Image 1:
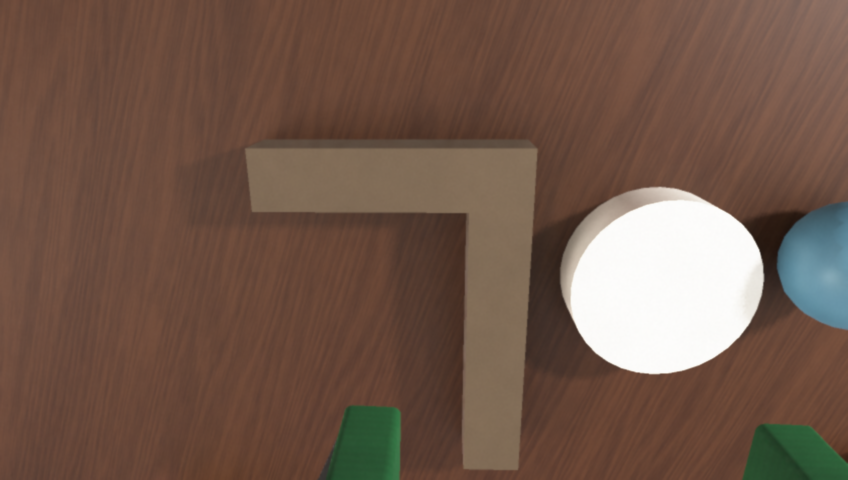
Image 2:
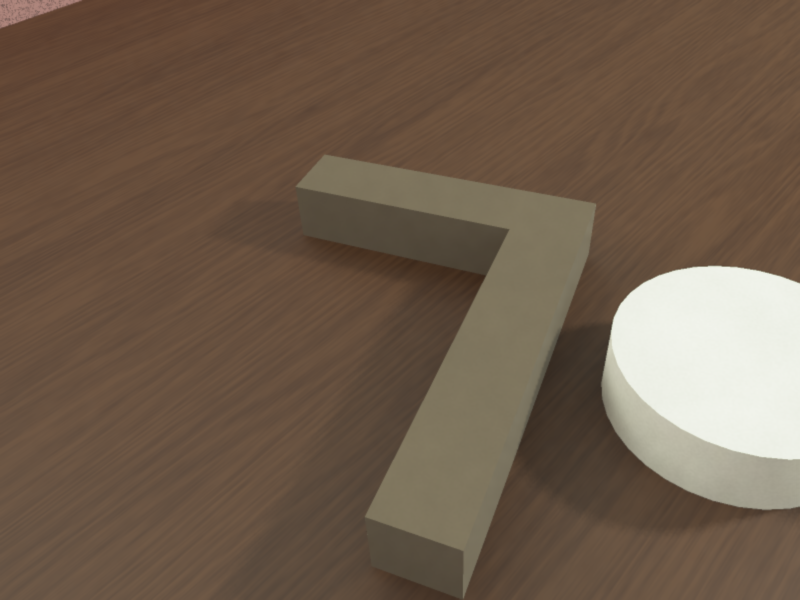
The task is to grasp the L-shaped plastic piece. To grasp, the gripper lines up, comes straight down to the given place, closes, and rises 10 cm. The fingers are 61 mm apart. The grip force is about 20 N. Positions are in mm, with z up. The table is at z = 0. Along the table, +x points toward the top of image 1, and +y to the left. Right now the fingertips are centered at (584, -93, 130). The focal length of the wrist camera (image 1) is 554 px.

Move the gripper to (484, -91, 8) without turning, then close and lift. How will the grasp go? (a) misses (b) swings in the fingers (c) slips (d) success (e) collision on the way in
d

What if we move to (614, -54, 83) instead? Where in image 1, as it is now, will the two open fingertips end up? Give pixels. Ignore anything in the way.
(252, 226) and (501, 236)

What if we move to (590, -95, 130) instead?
(408, 431) and (757, 447)

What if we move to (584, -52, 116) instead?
(205, 410) and (502, 423)

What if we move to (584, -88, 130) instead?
(371, 459) and (711, 475)

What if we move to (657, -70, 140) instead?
(193, 30) and (692, 45)

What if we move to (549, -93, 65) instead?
(417, 408) and (614, 417)
